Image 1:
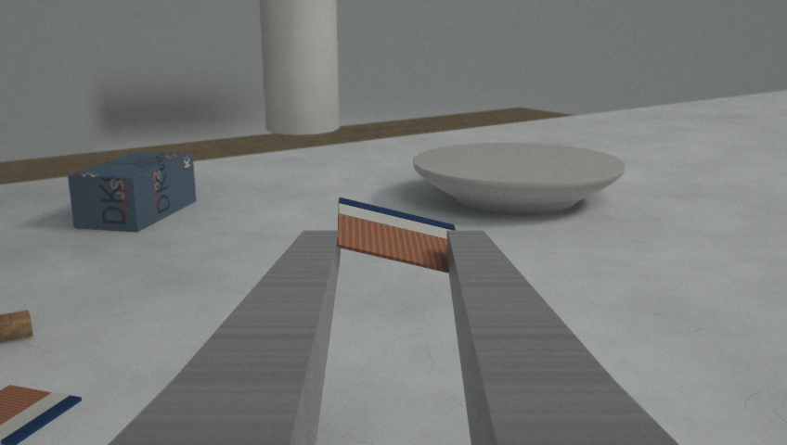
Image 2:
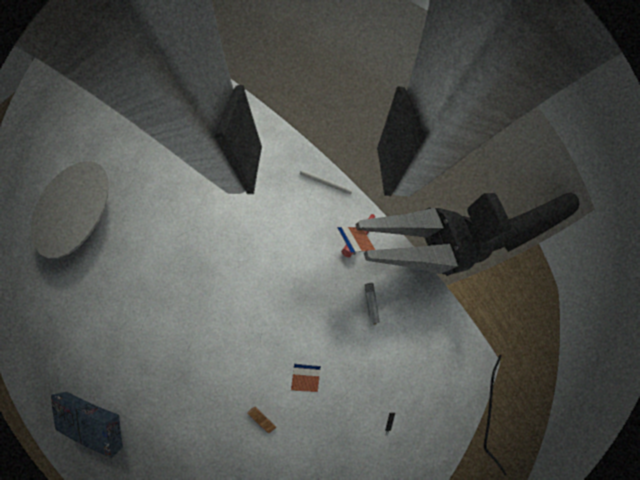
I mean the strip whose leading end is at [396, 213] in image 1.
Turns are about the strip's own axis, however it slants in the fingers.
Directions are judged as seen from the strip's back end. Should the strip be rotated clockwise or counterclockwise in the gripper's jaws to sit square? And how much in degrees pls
Counterclockwise, 15 degrees
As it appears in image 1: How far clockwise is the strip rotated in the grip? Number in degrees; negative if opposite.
15
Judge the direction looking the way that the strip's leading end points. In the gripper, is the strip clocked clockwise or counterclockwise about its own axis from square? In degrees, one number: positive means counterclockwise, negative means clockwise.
-15
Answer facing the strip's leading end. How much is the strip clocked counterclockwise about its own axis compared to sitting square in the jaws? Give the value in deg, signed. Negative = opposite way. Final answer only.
15
